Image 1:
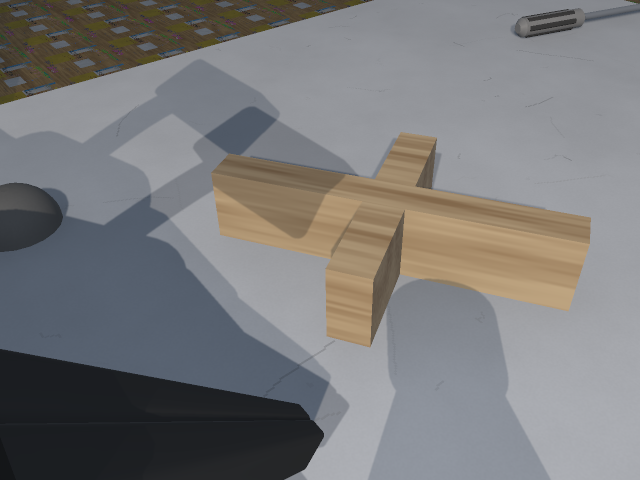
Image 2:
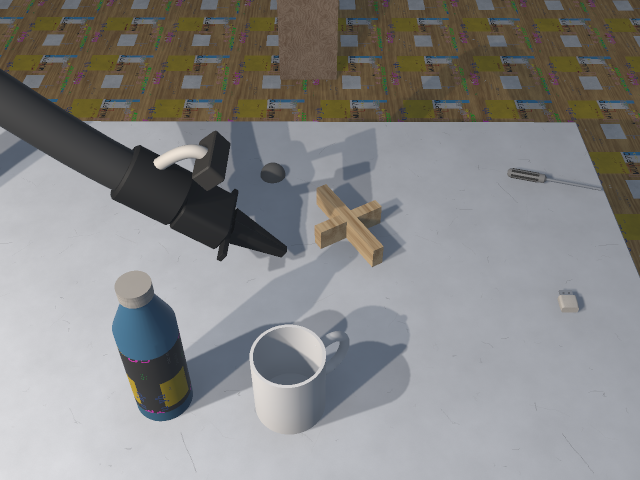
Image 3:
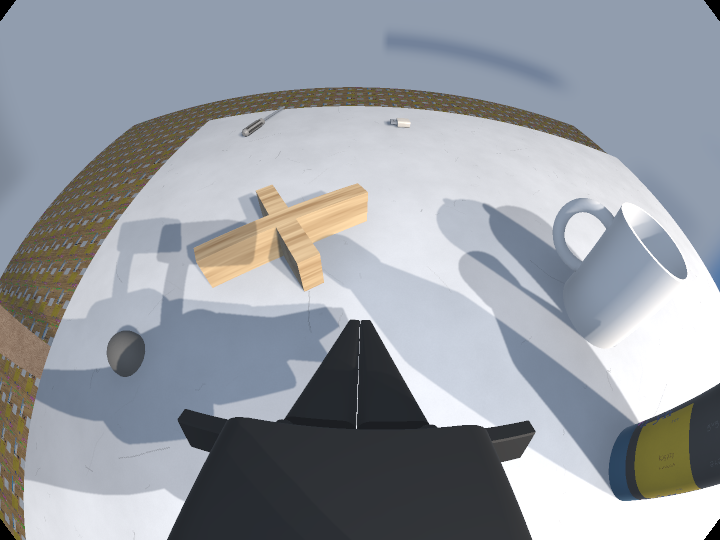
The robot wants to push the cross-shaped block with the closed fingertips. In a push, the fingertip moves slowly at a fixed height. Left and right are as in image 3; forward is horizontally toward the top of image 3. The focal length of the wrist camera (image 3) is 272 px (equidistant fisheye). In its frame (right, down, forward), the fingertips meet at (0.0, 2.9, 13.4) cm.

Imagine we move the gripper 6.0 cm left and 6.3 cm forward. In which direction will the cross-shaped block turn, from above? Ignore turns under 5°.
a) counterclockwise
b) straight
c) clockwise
c
